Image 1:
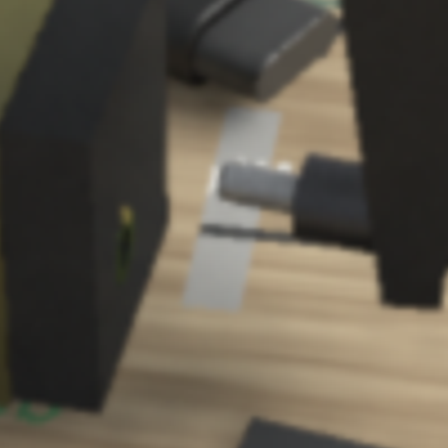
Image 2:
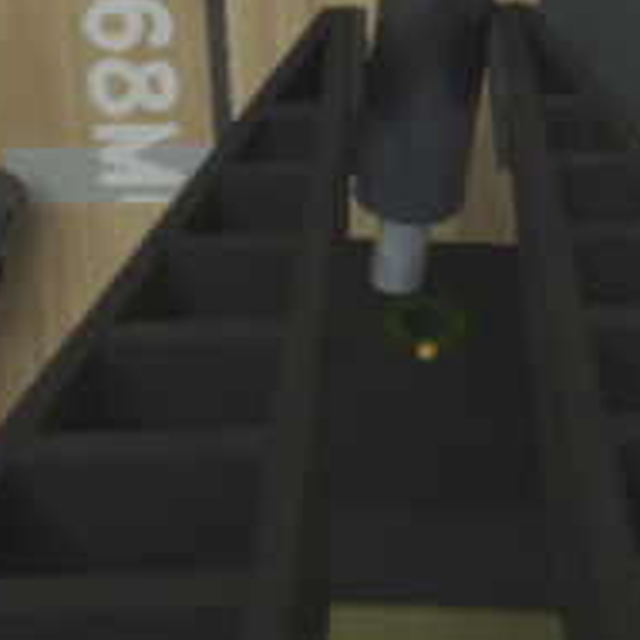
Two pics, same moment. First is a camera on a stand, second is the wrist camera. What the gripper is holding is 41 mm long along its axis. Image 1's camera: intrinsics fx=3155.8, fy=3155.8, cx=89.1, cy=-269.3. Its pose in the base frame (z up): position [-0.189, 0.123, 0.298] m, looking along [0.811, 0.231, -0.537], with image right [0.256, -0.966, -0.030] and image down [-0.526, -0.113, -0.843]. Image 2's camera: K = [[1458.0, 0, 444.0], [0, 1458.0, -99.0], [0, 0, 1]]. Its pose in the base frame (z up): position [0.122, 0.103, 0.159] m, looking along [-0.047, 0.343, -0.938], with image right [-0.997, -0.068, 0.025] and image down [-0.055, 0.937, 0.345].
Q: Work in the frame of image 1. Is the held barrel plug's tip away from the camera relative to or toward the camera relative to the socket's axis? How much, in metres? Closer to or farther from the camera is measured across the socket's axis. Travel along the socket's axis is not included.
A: Toward, 0.0038 m
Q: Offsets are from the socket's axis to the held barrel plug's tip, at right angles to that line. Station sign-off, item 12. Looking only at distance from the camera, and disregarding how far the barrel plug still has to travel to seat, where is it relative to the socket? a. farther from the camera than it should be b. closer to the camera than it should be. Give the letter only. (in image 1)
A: b
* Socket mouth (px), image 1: (124, 247)
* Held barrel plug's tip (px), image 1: (221, 179)
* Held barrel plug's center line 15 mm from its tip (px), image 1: (333, 201)
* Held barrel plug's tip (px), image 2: (395, 284)
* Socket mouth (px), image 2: (426, 321)
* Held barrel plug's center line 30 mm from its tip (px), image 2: (432, 29)
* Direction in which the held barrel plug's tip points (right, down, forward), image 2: [-0.13, 0.93, 0.34]
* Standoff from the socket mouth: 0.0121 m
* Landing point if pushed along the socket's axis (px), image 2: (389, 378)
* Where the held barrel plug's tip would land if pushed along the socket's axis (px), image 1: (130, 166)
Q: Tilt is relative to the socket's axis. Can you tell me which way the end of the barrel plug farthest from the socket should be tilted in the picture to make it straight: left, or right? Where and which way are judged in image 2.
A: Left
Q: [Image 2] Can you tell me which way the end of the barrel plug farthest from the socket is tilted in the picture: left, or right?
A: Right
